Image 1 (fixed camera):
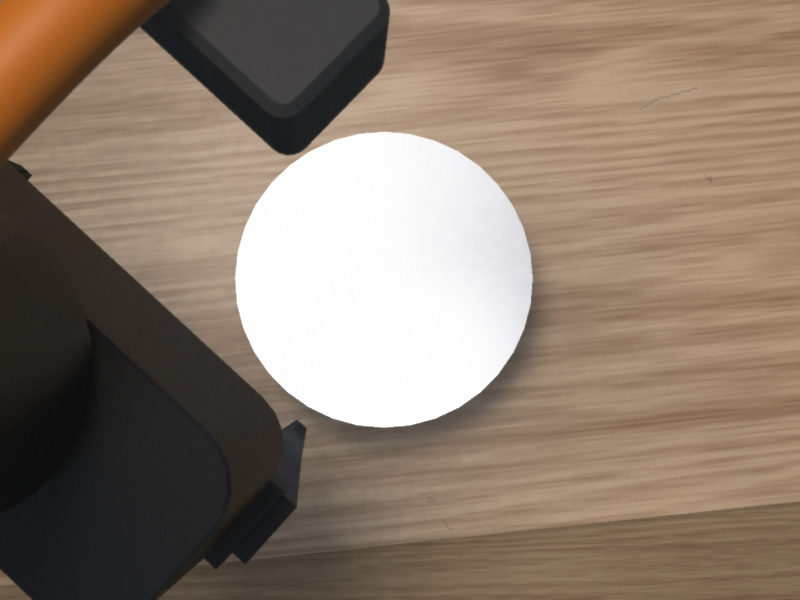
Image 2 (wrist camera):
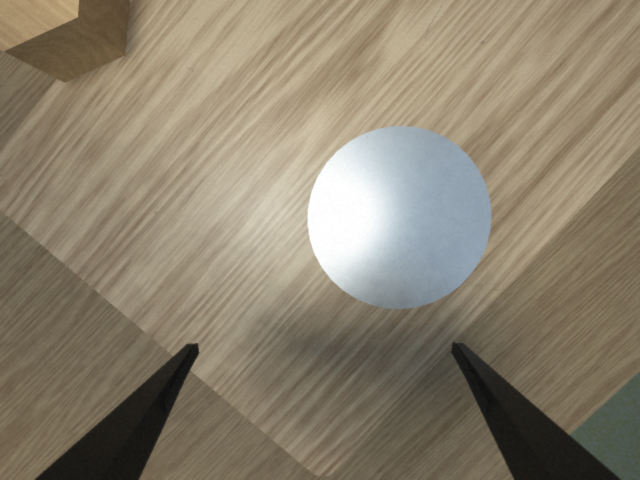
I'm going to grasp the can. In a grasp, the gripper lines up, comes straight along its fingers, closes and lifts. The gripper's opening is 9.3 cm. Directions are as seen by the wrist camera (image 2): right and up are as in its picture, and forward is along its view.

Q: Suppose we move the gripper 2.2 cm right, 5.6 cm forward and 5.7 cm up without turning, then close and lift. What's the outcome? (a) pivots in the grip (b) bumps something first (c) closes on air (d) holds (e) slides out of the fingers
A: b

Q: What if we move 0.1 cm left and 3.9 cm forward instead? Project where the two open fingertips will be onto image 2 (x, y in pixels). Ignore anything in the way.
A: (225, 322) and (419, 322)

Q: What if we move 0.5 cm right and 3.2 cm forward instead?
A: (232, 326) and (435, 325)

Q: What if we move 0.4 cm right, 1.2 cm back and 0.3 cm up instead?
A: (198, 350) and (477, 349)
